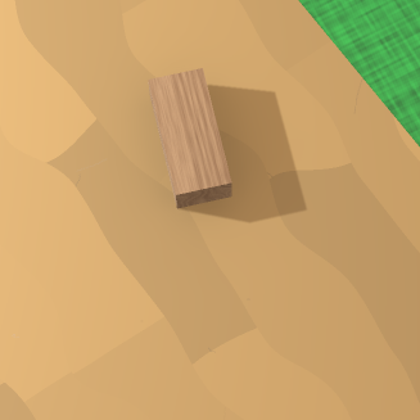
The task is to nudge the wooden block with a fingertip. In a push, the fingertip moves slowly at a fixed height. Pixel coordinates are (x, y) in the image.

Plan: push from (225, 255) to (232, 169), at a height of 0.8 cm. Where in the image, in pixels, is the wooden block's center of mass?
(189, 138)

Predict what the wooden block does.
It slides, and turns counterclockwise by about 25° (seen from above).
